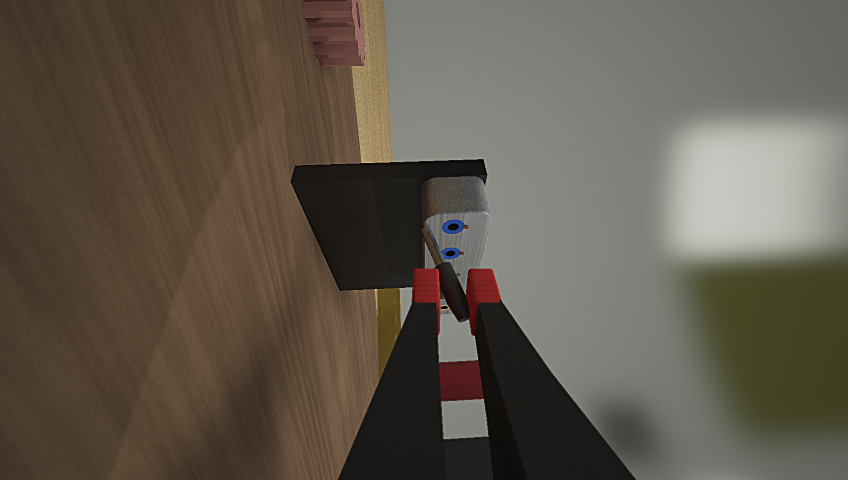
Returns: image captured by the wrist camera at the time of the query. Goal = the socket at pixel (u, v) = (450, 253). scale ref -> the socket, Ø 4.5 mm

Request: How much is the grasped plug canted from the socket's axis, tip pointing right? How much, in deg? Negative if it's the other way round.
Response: -16
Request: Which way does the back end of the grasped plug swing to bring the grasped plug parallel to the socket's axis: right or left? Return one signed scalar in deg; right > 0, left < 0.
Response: -16
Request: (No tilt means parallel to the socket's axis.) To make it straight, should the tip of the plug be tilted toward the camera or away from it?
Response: The tip should be tilted 7° away from the camera.
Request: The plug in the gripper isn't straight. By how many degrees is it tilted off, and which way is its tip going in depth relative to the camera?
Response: 7°, tip toward the camera
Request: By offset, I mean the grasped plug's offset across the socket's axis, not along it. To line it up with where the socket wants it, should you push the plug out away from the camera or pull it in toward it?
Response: Push out
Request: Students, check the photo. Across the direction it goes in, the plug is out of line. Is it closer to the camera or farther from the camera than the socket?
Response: Closer
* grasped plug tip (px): (425, 228)
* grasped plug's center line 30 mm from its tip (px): (455, 296)
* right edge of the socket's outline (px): (455, 253)
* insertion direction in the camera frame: [-0.06, -0.80, 0.59]
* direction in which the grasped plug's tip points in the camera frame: [-0.34, -0.80, 0.48]
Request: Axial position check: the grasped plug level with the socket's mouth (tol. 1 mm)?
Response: yes
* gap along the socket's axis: 1 mm
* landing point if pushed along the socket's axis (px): (425, 227)
